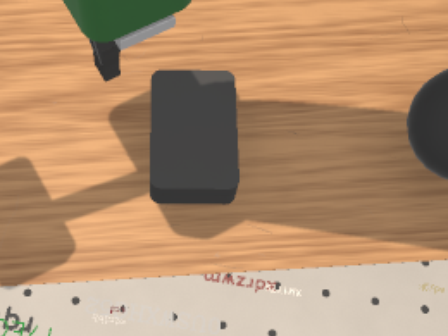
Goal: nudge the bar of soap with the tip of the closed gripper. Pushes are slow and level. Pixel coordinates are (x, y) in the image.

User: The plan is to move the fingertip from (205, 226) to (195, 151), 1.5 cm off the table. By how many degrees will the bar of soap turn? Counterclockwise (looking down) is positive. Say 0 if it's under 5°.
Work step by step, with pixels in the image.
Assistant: In the image, it goes mostly up.
The center of mass is at (192, 136).
The push's line passes through the center of mass.
Pushing up, through the center of mass, slides it with almost no turn.
Answer: 0
